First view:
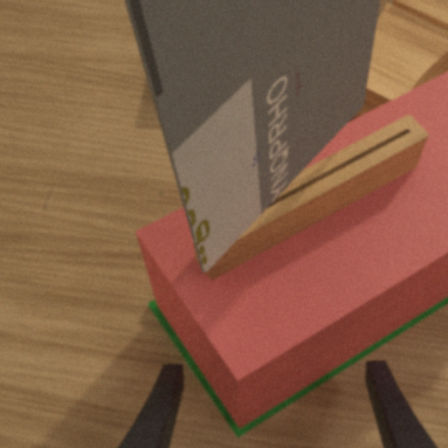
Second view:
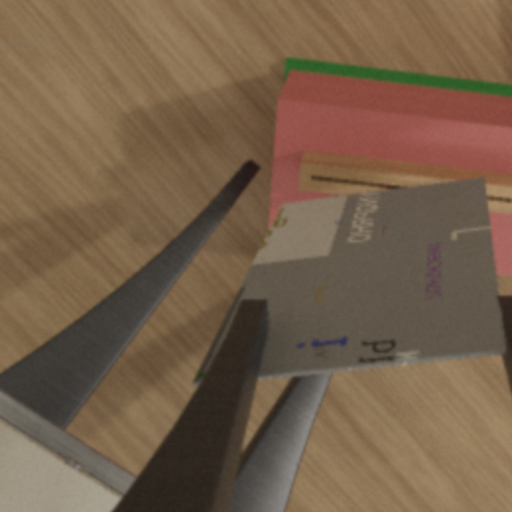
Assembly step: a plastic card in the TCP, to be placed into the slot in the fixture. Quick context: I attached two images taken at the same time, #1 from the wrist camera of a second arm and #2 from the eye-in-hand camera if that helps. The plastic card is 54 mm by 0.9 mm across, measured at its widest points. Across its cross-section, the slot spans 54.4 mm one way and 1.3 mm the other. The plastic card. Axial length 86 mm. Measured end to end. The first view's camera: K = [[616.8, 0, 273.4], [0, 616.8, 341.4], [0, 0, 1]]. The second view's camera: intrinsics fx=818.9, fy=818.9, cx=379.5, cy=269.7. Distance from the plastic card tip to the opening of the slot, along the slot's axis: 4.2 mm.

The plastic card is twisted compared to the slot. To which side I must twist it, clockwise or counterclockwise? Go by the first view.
Clockwise

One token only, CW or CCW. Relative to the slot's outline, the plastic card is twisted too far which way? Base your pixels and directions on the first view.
CCW

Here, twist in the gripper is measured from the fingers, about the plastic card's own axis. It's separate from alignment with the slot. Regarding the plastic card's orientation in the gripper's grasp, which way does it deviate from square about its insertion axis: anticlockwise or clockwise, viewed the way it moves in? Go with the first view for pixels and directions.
Anticlockwise

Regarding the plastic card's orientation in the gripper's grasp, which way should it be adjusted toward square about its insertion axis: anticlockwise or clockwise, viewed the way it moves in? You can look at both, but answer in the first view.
Clockwise

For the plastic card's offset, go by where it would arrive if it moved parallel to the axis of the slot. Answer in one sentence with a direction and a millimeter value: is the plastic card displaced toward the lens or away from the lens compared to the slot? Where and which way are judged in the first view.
It is displaced 5.5 mm toward the lens.

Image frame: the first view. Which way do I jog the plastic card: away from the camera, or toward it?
away

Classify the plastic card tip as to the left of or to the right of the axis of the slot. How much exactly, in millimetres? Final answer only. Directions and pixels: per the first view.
Left, 6.1 mm

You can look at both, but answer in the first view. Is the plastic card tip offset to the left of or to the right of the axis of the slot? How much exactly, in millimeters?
Left, 6.1 mm

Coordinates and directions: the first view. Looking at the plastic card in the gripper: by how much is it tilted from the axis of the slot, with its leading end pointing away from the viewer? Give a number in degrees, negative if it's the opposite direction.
3

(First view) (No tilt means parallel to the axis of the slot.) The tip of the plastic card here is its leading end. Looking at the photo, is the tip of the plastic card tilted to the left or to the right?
To the right.

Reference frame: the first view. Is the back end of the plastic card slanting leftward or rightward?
It slants leftward.

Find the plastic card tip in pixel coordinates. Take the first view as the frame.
[287, 184]

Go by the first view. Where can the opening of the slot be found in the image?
[315, 179]

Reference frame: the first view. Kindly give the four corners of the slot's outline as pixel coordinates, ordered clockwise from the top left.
[214, 230], [404, 130], [407, 133], [217, 234]

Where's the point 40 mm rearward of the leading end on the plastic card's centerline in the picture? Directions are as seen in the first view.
[286, 31]

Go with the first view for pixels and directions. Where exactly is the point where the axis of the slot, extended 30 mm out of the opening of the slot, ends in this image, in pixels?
[332, 72]

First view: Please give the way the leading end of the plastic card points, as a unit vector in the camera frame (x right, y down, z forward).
[0.02, 0.35, 0.94]

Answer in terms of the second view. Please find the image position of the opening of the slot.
[412, 189]

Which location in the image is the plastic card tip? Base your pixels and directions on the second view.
[382, 191]

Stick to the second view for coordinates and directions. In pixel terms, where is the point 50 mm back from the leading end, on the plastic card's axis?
[364, 275]

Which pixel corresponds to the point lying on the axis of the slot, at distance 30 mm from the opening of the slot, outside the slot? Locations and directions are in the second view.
[418, 233]

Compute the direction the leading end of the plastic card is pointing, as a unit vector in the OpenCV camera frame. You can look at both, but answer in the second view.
[0.07, -0.43, 0.90]

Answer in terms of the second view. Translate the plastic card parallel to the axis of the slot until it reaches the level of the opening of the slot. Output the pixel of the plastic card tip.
[381, 186]

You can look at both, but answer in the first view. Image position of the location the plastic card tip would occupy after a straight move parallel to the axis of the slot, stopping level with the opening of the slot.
[285, 196]
